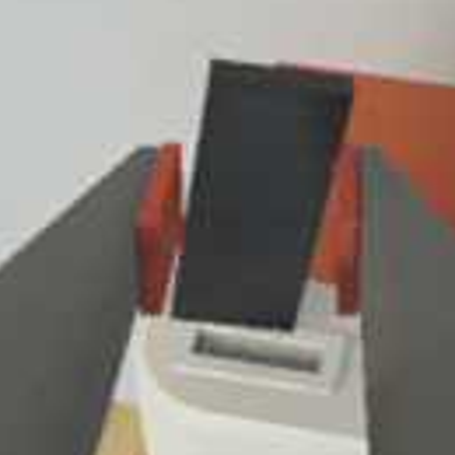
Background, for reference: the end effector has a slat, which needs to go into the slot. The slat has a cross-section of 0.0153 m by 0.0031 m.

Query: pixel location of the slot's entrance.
(258, 349)

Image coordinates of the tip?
(231, 317)

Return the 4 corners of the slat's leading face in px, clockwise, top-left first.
(170, 300), (293, 313), (293, 334), (168, 320)

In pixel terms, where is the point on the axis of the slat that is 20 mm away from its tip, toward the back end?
(254, 208)

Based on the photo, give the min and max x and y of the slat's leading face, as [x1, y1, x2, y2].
[168, 300, 293, 334]

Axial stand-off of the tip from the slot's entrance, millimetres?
2.9 mm

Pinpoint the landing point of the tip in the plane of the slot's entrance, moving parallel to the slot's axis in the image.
(232, 331)

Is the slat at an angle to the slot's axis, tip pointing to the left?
Yes

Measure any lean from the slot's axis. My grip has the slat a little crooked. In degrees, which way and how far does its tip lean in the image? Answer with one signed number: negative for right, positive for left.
10°

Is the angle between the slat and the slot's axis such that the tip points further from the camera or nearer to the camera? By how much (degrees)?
1 deg nearer

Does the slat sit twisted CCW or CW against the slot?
It sits twisted 11° CCW.

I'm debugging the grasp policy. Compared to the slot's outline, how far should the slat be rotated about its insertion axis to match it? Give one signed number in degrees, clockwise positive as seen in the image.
11°

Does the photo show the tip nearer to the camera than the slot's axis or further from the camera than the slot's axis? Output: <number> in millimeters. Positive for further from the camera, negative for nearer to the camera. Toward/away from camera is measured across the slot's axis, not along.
3.0

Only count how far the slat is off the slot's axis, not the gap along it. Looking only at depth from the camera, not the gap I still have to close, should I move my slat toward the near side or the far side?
Toward the near side.
